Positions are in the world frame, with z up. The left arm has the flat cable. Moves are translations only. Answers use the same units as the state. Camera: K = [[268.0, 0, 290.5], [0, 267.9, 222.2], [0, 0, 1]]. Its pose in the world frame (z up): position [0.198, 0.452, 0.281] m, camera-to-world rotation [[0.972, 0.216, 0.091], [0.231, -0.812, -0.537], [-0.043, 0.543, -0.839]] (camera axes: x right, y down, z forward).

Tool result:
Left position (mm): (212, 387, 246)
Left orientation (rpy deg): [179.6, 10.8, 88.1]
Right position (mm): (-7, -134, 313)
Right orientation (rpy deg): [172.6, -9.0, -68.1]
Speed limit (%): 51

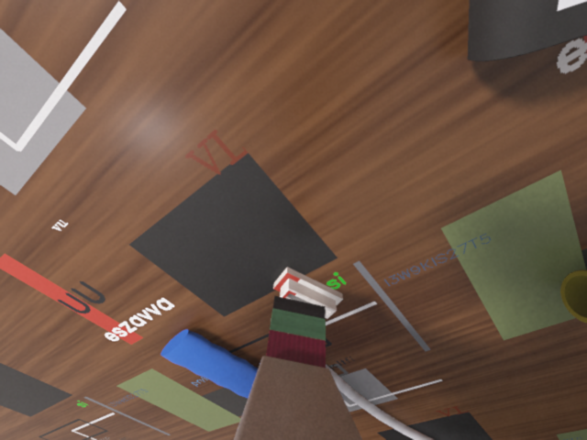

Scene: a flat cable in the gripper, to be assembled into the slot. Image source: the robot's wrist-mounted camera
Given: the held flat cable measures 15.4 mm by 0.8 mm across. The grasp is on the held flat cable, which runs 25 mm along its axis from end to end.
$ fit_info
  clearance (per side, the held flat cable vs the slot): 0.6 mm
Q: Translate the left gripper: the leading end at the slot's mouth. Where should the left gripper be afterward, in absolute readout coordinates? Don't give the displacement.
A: (218, 375, 236)

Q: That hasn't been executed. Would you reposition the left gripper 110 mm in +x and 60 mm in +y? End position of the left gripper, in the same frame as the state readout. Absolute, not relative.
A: (322, 447, 246)
